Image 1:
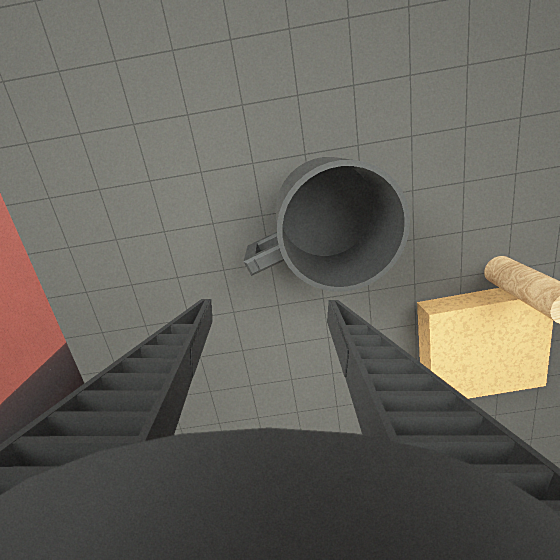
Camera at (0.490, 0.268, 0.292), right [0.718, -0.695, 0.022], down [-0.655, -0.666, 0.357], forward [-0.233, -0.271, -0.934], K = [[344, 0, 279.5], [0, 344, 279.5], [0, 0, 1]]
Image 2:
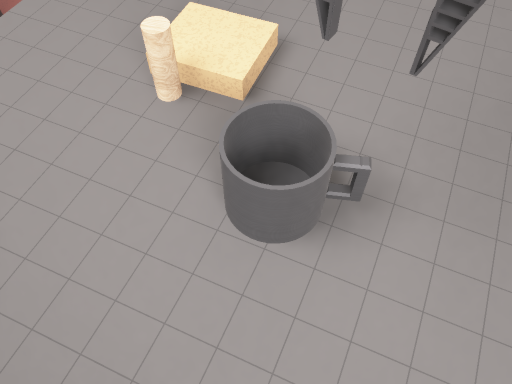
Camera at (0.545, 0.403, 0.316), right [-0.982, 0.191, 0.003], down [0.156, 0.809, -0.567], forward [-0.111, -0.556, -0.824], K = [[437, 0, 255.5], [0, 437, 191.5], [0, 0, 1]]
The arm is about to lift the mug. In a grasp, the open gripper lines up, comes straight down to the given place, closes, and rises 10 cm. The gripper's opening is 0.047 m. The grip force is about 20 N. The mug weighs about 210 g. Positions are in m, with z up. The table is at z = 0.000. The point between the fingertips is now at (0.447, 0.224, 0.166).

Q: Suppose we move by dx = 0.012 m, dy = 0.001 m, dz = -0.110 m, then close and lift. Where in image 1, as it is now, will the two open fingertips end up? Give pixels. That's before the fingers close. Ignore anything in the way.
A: (248, 228) and (315, 229)

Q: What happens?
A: It's held firmly, and lifts cleanly.
